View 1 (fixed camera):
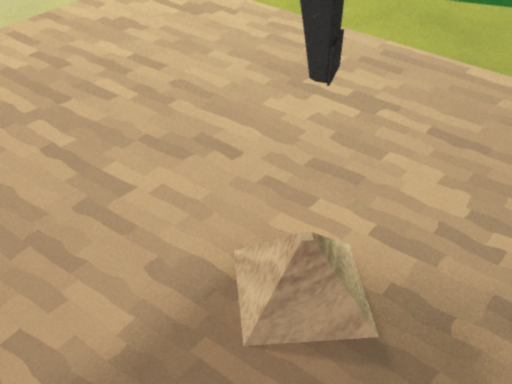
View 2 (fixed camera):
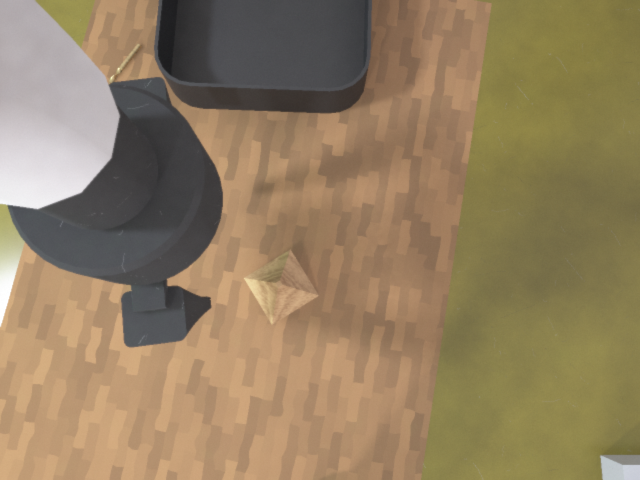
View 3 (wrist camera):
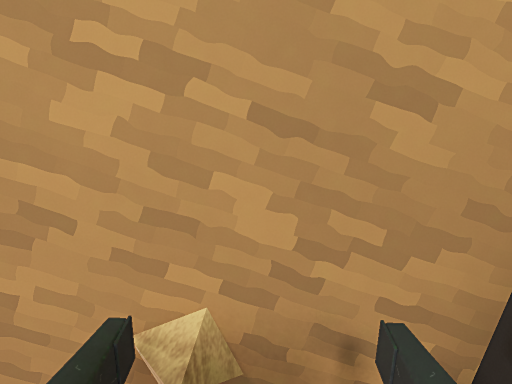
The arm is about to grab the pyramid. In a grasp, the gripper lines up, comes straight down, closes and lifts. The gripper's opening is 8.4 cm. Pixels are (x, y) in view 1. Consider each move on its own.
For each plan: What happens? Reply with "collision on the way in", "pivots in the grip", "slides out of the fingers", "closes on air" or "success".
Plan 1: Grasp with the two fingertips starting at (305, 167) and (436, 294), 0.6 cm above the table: closes on air
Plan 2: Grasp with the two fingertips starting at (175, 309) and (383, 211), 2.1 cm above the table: slides out of the fingers
